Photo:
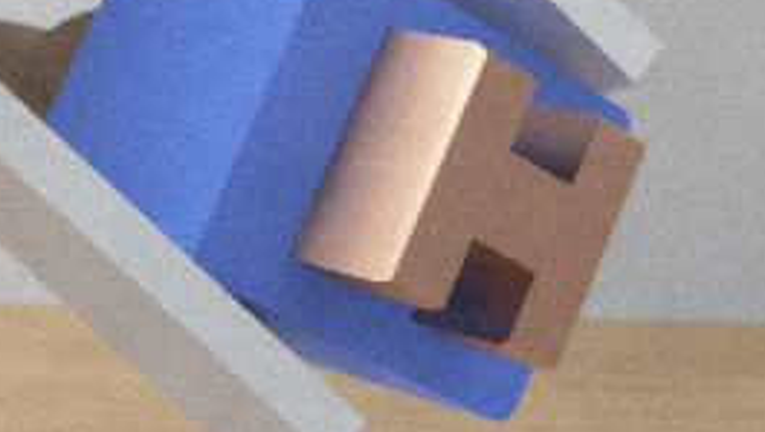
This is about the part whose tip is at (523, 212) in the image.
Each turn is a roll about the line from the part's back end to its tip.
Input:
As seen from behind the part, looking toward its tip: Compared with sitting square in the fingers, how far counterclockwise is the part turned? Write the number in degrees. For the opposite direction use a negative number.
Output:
-19.6
